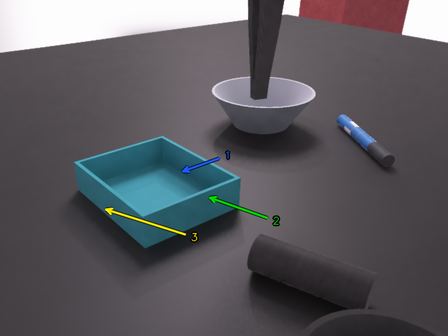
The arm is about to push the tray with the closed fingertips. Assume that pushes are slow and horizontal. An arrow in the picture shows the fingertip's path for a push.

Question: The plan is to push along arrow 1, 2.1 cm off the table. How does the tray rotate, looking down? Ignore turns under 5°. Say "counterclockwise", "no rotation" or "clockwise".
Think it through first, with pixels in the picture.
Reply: The push goes from (218, 158) to (183, 171).
In the picture, it goes mostly left.
The center of mass is at (155, 189). Projected to the push's height, it's at (154, 181).
The push's line passes through the center of mass.
Pushing left, through the center of mass, slides it with almost no turn.
Answer: no rotation
